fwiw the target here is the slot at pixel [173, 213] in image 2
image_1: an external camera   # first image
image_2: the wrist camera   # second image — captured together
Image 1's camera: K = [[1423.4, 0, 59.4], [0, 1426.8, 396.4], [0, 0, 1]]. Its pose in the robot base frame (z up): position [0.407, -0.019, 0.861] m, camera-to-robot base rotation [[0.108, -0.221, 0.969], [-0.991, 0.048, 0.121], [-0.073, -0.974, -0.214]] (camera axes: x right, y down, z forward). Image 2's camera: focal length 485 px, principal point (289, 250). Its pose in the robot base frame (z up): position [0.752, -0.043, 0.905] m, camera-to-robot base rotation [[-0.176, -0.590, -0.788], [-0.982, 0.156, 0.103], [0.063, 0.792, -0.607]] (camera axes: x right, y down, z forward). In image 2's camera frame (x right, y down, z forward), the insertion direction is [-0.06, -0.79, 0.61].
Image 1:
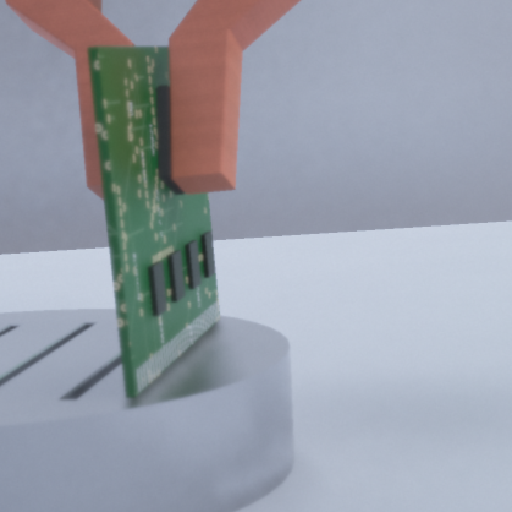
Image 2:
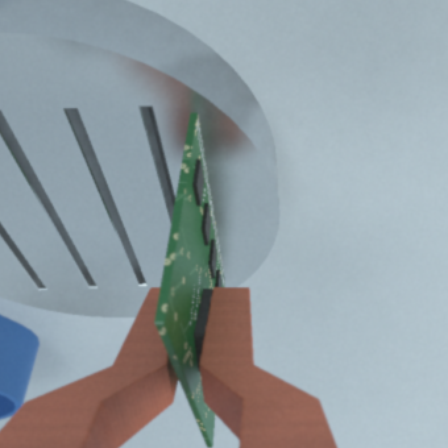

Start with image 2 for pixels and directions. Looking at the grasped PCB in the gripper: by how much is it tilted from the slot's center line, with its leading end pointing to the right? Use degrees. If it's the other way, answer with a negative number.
3

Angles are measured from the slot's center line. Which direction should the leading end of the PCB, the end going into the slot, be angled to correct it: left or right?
left

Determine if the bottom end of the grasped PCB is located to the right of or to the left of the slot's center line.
right

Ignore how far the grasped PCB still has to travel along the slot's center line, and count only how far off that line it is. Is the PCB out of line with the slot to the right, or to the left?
right

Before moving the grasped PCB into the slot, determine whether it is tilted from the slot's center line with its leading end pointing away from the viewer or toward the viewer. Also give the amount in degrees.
toward, 1 degree

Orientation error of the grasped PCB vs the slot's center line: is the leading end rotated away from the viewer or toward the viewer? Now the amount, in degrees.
toward, 1 degree
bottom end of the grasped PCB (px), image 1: (178, 354)
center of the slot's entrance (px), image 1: (124, 355)
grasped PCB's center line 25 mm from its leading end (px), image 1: (164, 212)
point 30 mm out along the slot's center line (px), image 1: (113, 187)
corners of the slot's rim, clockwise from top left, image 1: (61, 398), (161, 321), (172, 321), (76, 398)
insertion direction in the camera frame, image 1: [0.07, 0.97, 0.21]
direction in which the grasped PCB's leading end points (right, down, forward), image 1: [0.12, 0.97, 0.20]
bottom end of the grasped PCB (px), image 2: (211, 214)
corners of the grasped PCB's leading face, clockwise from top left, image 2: (191, 116), (198, 116), (225, 280), (220, 280)
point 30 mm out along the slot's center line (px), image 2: (163, 306)
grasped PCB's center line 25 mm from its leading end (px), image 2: (203, 290)
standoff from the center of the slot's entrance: 0.2 mm
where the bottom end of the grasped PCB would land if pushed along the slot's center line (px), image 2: (211, 214)
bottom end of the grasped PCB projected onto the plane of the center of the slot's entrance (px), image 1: (179, 355)

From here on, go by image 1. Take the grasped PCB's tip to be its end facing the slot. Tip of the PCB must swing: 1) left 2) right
1

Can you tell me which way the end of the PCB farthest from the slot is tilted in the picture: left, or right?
Left
